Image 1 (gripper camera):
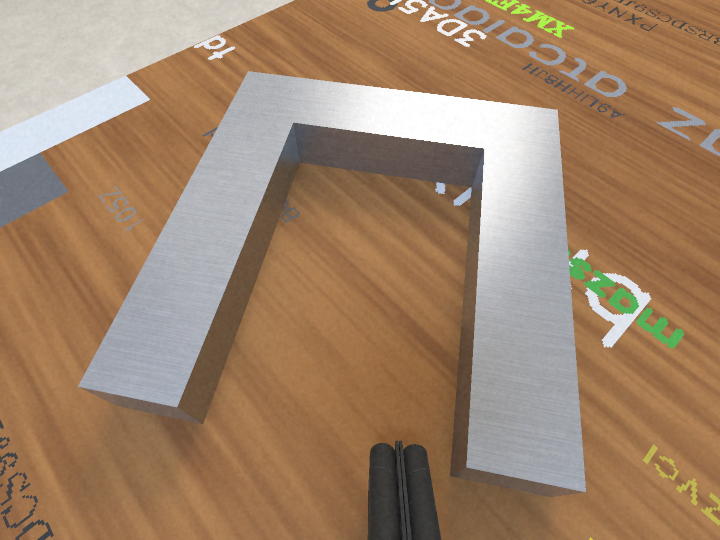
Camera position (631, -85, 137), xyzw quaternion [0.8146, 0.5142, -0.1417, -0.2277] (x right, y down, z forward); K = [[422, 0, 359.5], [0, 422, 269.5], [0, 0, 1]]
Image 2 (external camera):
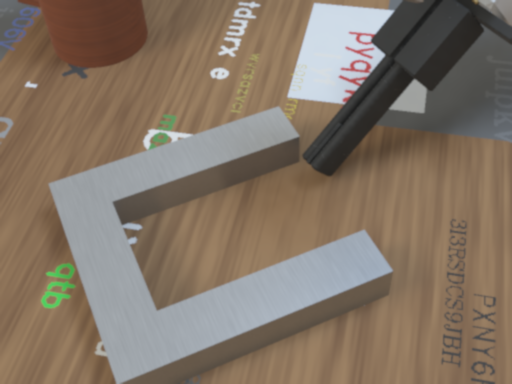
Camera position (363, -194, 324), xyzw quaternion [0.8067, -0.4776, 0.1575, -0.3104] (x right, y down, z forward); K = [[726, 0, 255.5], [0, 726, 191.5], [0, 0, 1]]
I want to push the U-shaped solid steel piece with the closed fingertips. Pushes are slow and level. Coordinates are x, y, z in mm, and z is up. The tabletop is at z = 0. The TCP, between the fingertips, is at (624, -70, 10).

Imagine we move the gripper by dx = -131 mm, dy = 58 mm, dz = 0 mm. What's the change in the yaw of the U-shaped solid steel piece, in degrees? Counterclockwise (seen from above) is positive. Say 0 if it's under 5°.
0

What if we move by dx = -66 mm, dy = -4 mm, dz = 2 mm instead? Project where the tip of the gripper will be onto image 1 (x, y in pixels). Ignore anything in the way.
(294, 282)

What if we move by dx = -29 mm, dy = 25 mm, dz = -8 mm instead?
(419, 352)

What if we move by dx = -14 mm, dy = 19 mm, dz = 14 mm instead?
(437, 378)
